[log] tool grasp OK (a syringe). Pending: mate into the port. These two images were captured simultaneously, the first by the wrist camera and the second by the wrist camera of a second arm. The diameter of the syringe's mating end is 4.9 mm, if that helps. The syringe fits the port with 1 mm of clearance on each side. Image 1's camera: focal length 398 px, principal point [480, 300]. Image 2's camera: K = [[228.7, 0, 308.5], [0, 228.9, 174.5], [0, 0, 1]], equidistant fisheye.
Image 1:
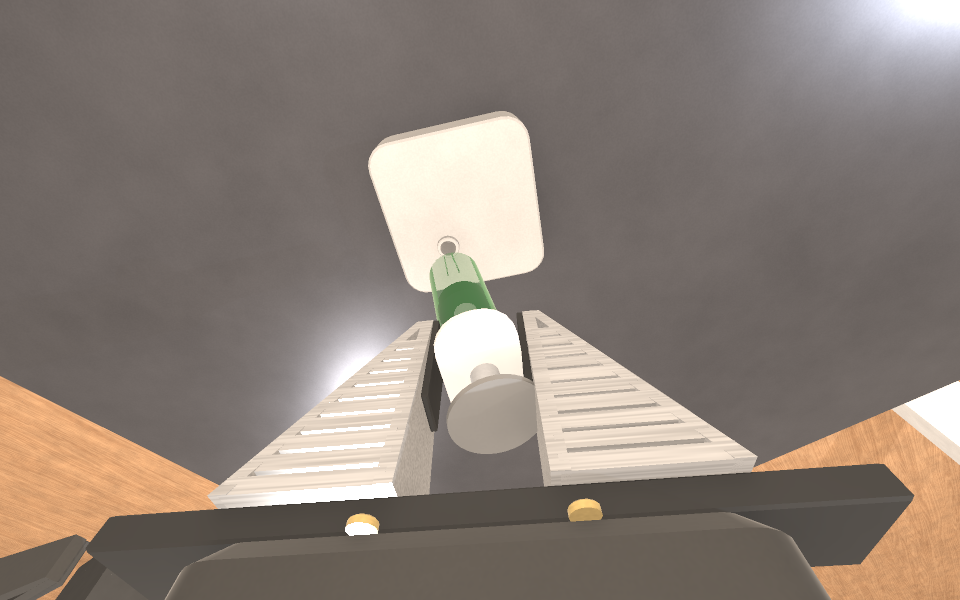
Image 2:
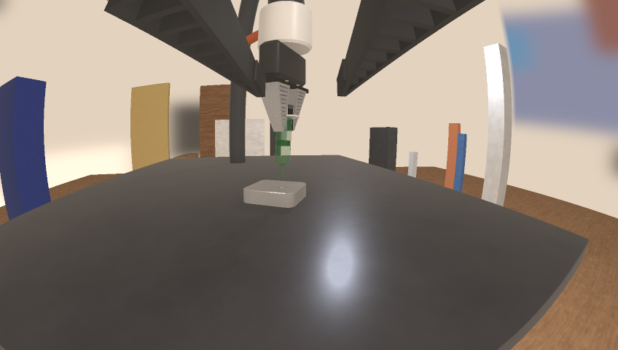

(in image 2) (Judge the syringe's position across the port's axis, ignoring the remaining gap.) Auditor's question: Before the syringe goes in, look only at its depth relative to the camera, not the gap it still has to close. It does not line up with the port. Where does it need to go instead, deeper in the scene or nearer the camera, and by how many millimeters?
Nearer the camera, 0.7 mm
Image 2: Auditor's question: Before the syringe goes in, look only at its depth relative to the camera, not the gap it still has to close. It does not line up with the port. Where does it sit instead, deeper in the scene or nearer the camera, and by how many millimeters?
Deeper in the scene, 0.7 mm
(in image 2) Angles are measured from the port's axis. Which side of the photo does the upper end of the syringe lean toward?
The right.
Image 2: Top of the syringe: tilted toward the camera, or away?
Away
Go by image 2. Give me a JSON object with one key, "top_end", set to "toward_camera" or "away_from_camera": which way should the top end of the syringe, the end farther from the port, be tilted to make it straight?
{"top_end": "toward_camera"}
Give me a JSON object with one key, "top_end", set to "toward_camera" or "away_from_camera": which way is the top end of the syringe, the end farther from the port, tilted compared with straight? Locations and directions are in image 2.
{"top_end": "away_from_camera"}
